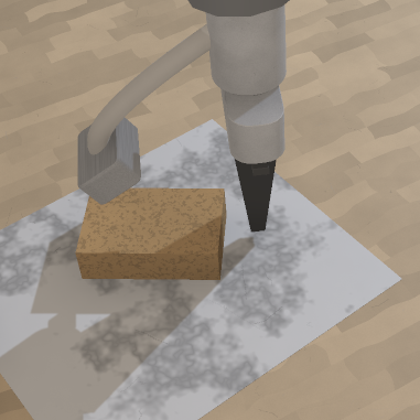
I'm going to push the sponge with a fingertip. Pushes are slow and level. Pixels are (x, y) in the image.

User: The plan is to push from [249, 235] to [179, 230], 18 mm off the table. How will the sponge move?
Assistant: It slides along with almost no turn.
